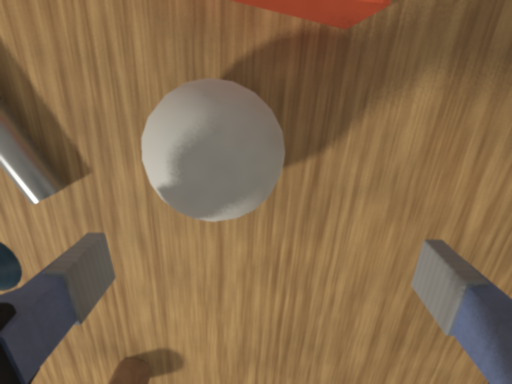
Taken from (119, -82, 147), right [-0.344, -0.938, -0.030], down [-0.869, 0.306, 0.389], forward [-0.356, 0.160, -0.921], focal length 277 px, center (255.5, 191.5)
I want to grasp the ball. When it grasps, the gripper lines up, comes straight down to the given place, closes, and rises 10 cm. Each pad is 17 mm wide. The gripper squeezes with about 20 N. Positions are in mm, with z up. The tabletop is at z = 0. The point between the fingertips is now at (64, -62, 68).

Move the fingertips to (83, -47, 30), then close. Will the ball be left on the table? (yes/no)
no

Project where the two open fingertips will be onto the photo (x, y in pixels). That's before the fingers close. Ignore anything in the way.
(105, 182) and (334, 186)

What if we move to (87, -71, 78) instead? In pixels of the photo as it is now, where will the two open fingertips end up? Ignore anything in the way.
(79, 205) and (458, 212)

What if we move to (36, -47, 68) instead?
(116, 323) and (385, 331)

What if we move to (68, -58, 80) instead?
(73, 273) and (419, 282)

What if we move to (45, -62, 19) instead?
(176, 229) and (374, 233)
